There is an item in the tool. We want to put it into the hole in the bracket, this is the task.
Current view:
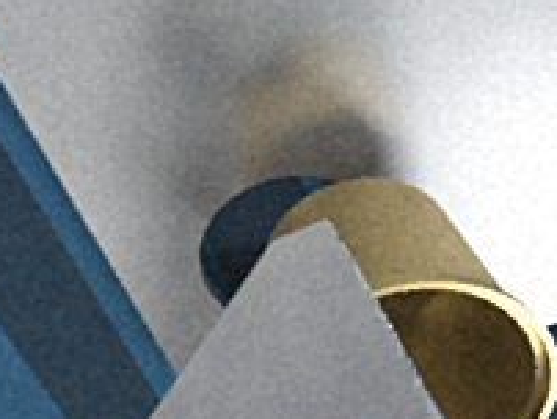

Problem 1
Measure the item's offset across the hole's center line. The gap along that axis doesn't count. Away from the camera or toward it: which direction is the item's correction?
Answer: Away from the camera.

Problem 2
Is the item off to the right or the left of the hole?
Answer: It's off to the right.
